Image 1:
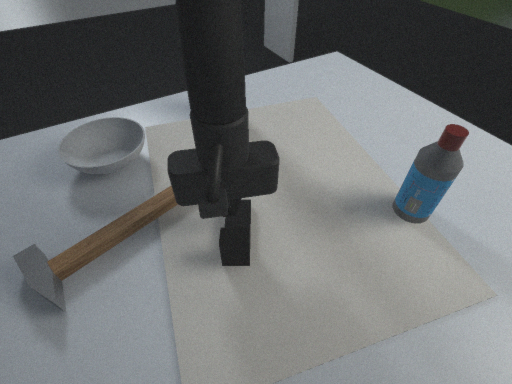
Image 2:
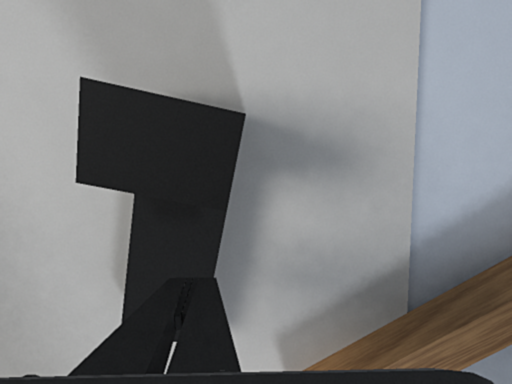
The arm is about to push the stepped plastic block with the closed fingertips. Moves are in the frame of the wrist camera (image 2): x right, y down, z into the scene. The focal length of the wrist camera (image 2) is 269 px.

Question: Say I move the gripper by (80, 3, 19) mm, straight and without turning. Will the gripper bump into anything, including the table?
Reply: No

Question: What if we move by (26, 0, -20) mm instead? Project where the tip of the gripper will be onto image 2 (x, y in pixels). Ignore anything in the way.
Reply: (255, 303)

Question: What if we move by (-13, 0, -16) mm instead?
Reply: (147, 298)
